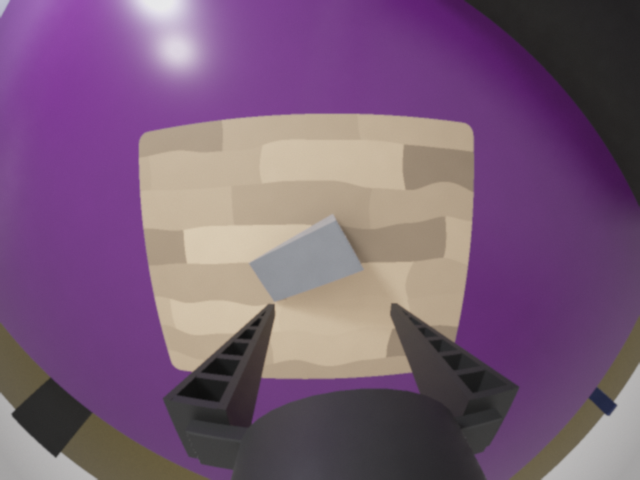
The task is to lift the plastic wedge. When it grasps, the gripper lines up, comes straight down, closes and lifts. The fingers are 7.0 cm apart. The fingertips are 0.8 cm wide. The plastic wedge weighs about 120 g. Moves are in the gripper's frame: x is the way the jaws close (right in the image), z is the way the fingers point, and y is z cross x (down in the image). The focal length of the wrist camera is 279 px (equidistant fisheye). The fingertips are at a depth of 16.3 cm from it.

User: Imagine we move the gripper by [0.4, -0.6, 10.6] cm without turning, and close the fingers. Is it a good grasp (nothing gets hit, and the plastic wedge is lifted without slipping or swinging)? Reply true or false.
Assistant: false
